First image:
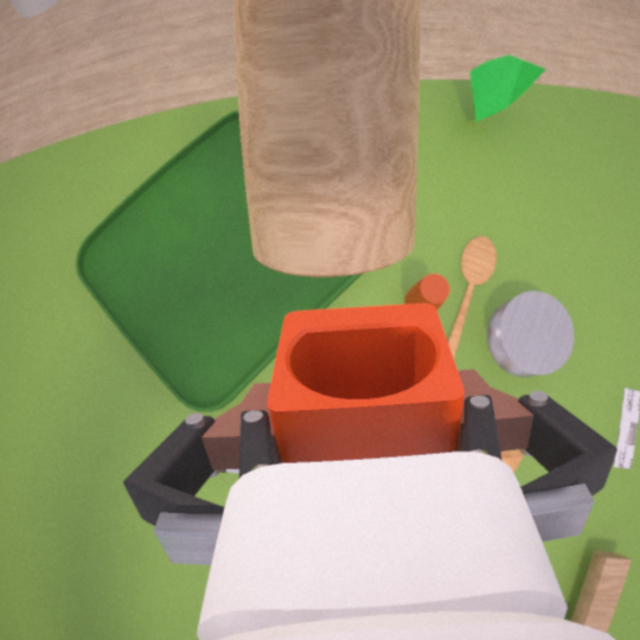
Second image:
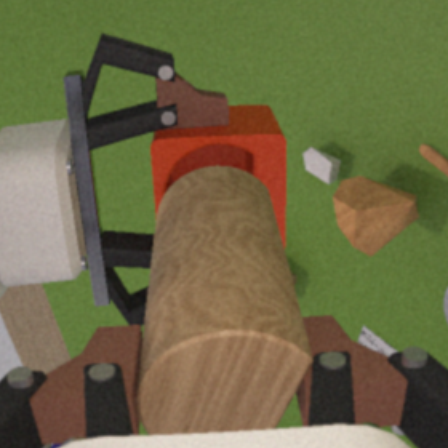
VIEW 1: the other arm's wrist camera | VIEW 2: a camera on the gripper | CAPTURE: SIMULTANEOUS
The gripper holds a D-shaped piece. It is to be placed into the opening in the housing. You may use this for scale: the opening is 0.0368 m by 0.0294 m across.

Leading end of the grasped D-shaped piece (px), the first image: (333, 244)
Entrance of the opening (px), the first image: (362, 348)
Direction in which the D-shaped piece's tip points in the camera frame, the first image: [0.00, 0.82, 0.57]
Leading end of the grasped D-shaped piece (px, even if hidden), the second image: (217, 222)
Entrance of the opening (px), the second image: (220, 199)
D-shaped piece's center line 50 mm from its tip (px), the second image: (226, 326)
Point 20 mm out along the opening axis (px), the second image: (222, 224)
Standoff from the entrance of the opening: 28.5 mm
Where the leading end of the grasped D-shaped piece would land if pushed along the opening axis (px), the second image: (215, 185)
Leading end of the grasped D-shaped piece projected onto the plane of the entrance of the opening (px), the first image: (343, 353)
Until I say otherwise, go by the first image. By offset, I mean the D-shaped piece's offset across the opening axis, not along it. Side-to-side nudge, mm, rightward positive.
4.8 mm
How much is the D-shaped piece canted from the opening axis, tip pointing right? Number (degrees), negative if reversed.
-1.9
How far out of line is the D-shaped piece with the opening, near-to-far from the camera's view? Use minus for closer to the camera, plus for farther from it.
-1.5 mm
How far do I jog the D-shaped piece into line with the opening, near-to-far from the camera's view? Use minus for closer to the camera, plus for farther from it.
+1.5 mm
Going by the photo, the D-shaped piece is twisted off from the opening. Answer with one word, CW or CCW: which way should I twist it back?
CCW
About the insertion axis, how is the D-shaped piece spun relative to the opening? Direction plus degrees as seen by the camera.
CW 20.8°
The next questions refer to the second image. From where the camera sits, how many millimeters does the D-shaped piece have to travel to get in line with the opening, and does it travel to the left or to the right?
1.4 mm, to the right
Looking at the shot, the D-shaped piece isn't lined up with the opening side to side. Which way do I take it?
Right
